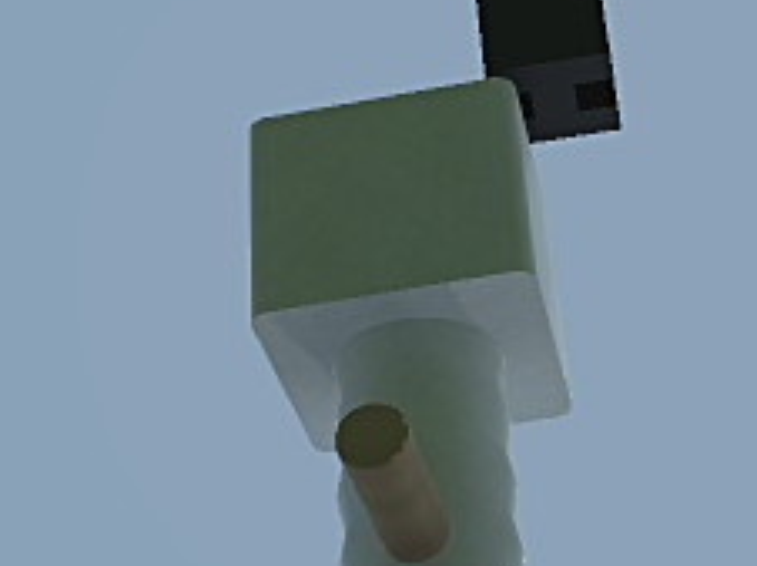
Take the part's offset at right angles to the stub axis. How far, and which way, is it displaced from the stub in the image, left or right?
9.7 mm left

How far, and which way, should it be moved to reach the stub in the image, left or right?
9.7 mm right

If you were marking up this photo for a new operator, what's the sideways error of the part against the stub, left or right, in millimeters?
Left, 9.7 mm

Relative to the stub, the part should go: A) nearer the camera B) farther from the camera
A
